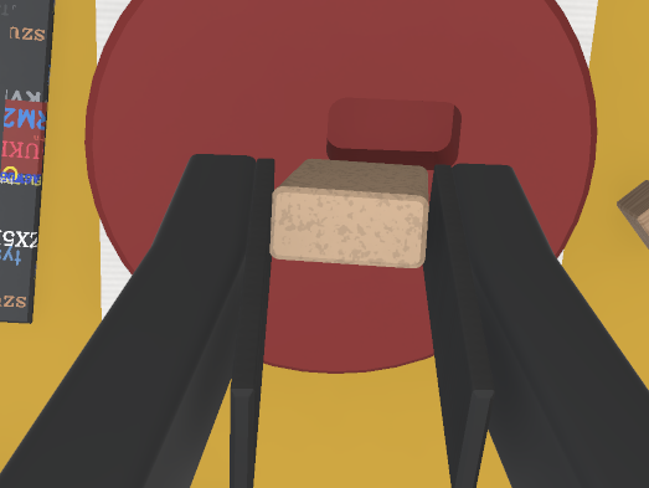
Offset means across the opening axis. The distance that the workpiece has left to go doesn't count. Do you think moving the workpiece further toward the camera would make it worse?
No
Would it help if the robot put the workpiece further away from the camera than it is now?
No
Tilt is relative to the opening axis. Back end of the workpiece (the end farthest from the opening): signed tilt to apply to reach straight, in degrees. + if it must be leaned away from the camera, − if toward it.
16°
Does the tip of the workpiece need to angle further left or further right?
Further left
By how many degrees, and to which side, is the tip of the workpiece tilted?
4° to the right
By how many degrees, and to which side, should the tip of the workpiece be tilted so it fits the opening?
4° to the left
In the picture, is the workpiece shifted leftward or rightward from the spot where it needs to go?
It's shifted leftward.
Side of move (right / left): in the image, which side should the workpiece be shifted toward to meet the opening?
Right
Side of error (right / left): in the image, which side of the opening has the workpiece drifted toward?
Left
